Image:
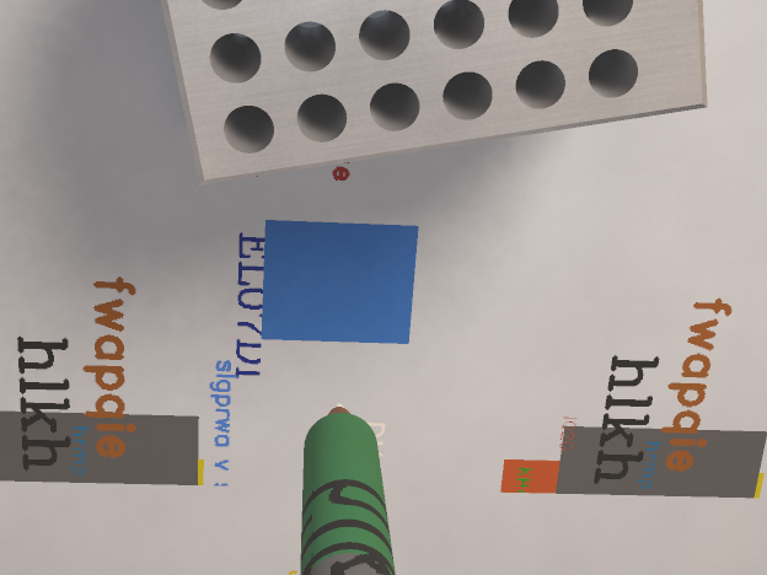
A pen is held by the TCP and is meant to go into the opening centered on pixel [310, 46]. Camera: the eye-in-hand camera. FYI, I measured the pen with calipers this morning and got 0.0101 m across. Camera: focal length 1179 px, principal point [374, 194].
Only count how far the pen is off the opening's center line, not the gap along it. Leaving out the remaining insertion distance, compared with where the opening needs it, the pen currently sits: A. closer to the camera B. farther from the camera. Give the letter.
B

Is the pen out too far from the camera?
Yes

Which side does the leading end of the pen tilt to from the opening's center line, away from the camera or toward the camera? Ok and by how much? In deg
11° away

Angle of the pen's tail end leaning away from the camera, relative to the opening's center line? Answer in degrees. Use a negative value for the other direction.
-11

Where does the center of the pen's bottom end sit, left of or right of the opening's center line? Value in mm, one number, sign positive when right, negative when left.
+3

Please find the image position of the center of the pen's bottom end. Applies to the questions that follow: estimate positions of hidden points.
[338, 406]

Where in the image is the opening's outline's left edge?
[284, 47]

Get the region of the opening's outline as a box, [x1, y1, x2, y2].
[284, 21, 335, 71]

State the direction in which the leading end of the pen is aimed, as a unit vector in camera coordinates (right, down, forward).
[-0.05, -0.16, 0.99]

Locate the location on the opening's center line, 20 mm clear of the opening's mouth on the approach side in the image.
[310, 70]

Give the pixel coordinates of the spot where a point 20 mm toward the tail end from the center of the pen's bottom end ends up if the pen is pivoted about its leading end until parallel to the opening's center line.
[342, 482]

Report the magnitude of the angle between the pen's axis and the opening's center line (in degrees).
11
